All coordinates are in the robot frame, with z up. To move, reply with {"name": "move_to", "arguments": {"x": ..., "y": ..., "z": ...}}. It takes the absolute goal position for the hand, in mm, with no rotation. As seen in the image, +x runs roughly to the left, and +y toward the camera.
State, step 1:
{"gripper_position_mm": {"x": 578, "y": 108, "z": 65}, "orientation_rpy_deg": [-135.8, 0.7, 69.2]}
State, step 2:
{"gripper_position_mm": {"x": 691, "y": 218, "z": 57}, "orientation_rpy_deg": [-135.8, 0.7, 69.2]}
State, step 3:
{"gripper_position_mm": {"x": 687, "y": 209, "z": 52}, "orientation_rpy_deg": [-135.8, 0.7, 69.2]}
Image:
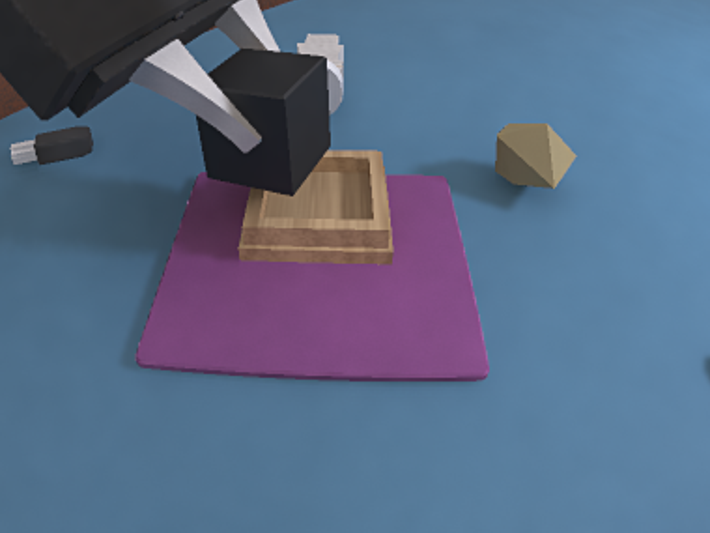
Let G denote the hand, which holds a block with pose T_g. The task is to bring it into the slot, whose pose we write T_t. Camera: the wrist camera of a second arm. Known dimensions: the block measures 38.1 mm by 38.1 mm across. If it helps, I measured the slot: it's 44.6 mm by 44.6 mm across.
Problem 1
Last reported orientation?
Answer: [-135.8, 0.7, 69.2]

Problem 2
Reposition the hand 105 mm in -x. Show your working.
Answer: Now at {"x": 687, "y": 209, "z": 52}
Move by {"x": -105, "y": 0, "z": 0}
x: 687 - 105 = 582
y: 209 + 0 = 209
z: 52 + 0 = 52
So: {"name": "move_to", "arguments": {"x": 582, "y": 209, "z": 52}}

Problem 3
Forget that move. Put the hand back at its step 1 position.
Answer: {"name": "move_to", "arguments": {"x": 578, "y": 108, "z": 65}}
